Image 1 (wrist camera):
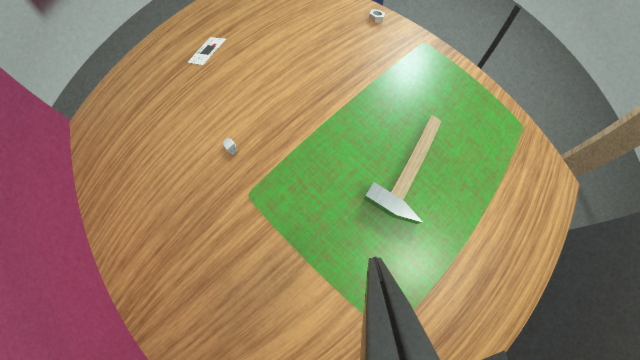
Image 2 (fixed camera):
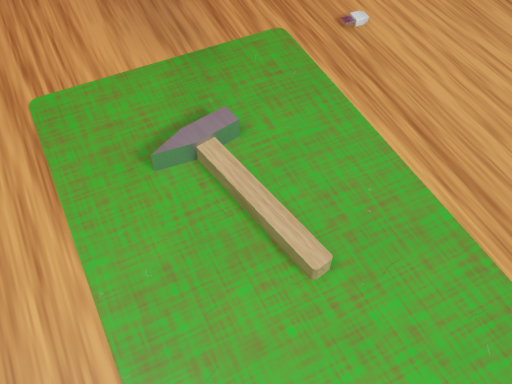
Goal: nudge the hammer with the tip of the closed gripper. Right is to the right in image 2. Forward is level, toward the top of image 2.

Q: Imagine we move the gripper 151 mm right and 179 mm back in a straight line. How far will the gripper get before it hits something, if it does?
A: All the way
